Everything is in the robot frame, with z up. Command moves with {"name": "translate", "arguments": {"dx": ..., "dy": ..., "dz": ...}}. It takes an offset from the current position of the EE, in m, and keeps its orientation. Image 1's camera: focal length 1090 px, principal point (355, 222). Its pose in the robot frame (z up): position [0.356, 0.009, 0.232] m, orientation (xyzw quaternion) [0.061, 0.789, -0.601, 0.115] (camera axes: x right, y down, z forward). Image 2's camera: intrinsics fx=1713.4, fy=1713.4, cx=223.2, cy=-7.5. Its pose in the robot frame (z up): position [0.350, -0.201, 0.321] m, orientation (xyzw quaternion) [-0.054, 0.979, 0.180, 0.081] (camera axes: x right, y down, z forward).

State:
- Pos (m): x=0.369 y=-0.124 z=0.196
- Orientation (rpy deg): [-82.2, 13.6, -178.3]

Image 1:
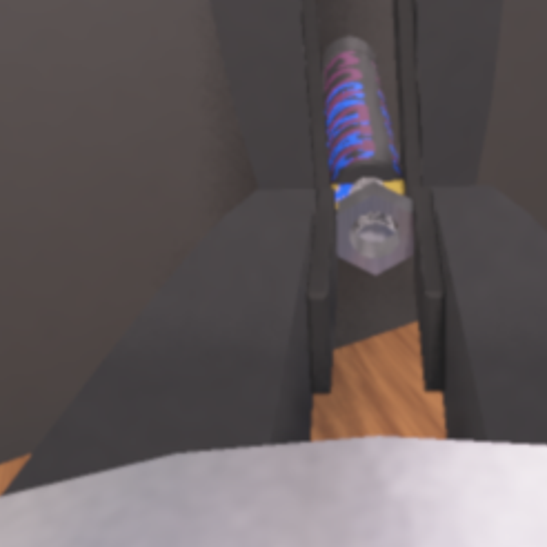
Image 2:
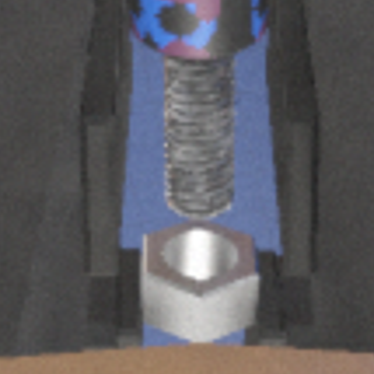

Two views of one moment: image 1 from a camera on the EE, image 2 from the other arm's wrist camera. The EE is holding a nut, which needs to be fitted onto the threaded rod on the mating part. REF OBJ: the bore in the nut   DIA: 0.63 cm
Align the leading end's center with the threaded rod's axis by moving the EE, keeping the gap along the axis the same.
{"name": "translate", "arguments": {"dx": 0.001, "dy": -0.001, "dz": -0.004}}
